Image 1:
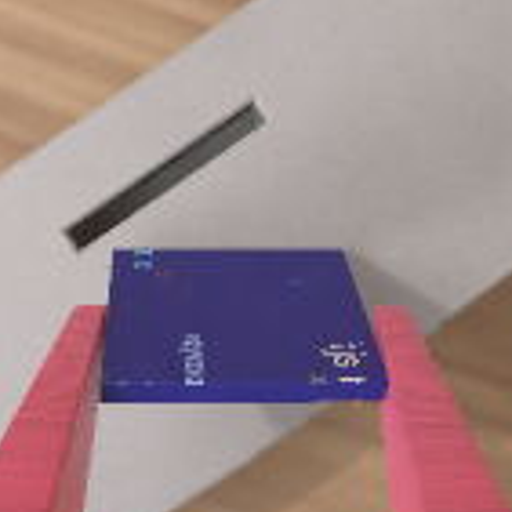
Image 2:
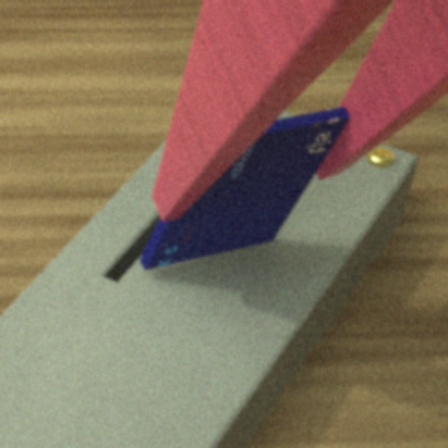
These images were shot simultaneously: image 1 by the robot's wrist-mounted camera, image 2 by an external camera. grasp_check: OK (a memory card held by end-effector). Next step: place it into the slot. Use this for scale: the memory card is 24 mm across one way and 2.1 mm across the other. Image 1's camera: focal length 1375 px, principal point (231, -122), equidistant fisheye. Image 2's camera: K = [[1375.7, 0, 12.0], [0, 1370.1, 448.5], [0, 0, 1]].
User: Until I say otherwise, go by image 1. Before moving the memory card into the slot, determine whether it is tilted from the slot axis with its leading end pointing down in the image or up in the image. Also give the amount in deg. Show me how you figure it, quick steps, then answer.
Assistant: Leading end at (227, 258)
30 mm back along its center line: (244, 383)
If it were straight, that would be at (227, 270)
The difference has a component of 114.6 px down in the image
At about 11.73 px/mm, that's 114.6 / 11.73 = 9.8 mm
Its back end leans asin(9.8 / 30) = 19° that way, so its leading end points up in the image
Final answer: Up, 19°
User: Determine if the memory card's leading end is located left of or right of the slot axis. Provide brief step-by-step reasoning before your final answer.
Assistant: Leading end at (227, 258), slot at (166, 176)
Gap along the axis ≈ 1.7 mm
Pushed straight in, it lands at (227, 257)
Its miss has a component of 61.6 px right
Scale that way ≈ 9.42 px/mm
Offset = 61.6 / 9.42 = 6.5 mm
Final answer: Right
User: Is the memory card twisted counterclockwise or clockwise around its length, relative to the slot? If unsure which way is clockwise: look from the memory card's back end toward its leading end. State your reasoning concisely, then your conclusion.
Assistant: Across its leading end, its midline runs from (113, 257) to (341, 257)
Matched to the slot, that would run from (134, 318) to (322, 195)
So it's rolled about 36° clockwise
Final answer: Clockwise
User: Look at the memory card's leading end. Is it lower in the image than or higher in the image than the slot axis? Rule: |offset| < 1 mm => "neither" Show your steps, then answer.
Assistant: Leading end at (227, 258), slot at (166, 176)
Gap along the axis ≈ 1.7 mm
Pushed straight in, it lands at (227, 257)
Its miss has a component of 81.2 px down in the image
Scale that way ≈ 9.33 px/mm
Offset = 81.2 / 9.33 = 8.7 mm
Final answer: Lower
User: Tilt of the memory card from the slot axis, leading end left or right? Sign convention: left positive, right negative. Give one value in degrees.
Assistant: 3
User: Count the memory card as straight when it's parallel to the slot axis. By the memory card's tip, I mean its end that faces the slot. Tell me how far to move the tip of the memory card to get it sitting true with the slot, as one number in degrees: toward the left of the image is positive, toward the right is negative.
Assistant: -3°
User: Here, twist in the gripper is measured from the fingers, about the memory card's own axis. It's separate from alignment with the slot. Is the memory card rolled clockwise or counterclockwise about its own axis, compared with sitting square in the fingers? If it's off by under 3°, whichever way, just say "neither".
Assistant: neither
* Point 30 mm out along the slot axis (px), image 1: (150, 167)
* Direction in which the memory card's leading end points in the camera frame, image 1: [-0.05, -0.09, 0.99]
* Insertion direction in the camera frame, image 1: [0.00, 0.24, 0.97]
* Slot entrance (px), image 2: (145, 238)
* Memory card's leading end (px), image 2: (206, 251)
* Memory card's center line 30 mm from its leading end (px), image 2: (273, 133)
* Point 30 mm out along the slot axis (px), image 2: (164, 79)
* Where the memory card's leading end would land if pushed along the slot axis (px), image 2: (205, 259)
